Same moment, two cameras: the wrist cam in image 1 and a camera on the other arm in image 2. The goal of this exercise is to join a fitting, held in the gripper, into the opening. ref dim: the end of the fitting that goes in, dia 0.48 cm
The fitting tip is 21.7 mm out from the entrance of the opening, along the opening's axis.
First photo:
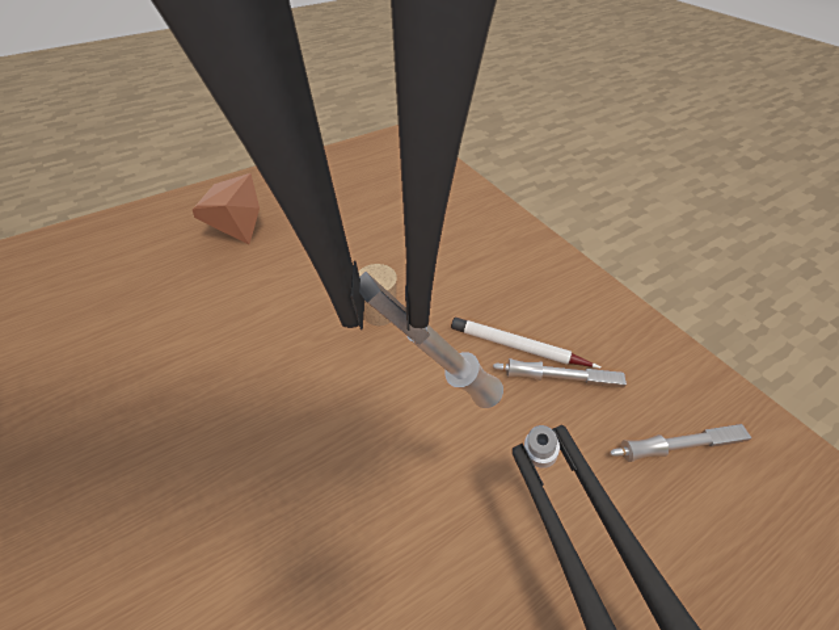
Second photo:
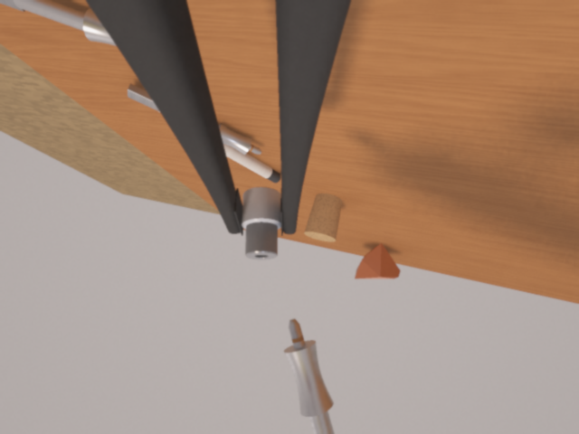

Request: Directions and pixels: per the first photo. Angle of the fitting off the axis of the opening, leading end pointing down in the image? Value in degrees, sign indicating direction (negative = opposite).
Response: 3
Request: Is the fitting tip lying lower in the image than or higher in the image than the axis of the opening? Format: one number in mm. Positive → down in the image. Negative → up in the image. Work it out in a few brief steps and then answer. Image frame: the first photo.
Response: Leading end at (497, 400), opening at (542, 439)
Gap along the axis ≈ 21.7 mm
Pushed straight in, it lands at (500, 415)
Its miss has a component of 26.1 px up in the image
Scale that way ≈ 2.31 px/mm
Offset = 26.1 / 2.31 = 11.3 mm
Answer: -11.3
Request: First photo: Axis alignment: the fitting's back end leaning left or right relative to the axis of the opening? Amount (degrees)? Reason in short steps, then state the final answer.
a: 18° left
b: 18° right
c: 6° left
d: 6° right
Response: Leading end at (497, 400)
50 mm back along its center line: (438, 349)
If it were straight, that would be at (486, 350)
The difference has a component of 48.8 px left
At about 3.19 px/mm, that's 48.8 / 3.19 = 15.3 mm
Its back end leans asin(15.3 / 50) = 18° that way, so its leading end points right
Answer: a
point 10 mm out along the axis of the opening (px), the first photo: (543, 433)
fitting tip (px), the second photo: (292, 319)
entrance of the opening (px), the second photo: (261, 256)
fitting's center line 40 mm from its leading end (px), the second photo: (322, 426)
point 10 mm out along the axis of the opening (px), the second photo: (261, 283)
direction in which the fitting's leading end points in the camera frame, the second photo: [-0.28, -0.94, 0.18]
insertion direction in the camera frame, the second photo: [-0.02, -0.93, 0.36]
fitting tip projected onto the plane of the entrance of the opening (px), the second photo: (291, 265)
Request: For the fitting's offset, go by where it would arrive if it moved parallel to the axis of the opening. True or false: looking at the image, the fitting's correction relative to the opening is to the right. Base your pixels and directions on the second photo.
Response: False
